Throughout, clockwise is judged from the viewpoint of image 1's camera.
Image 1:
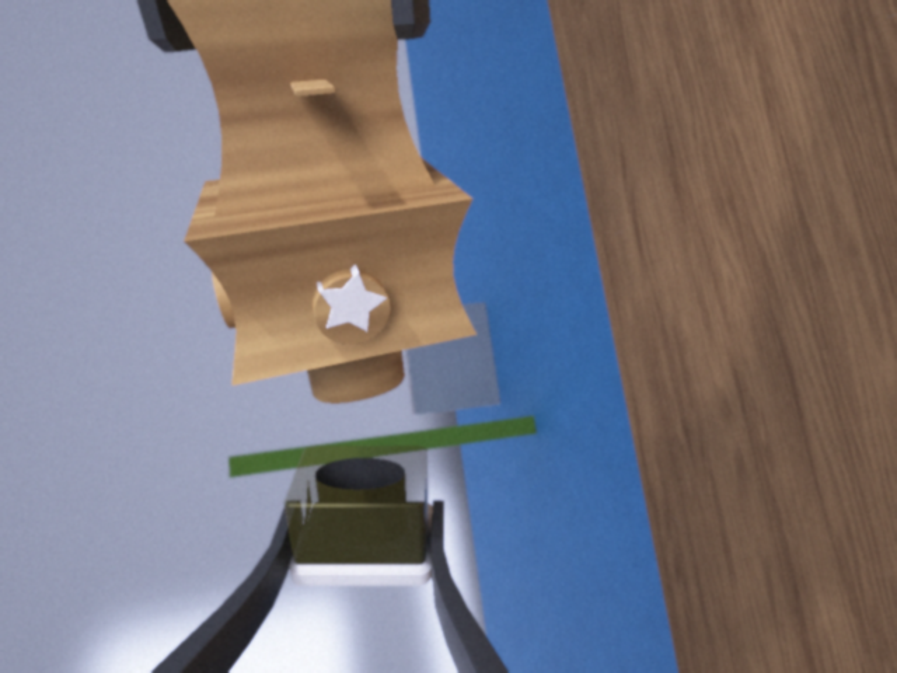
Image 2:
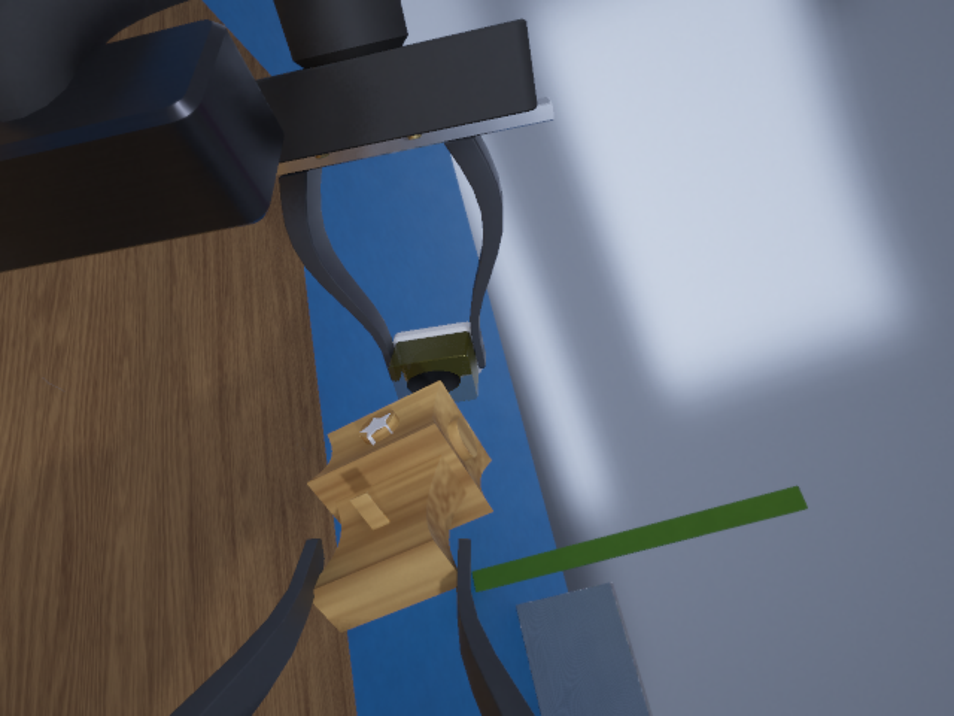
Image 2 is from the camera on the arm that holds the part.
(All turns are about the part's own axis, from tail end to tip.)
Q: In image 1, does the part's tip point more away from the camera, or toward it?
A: away
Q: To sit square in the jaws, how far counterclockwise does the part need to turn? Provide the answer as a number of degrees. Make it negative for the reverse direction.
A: -28
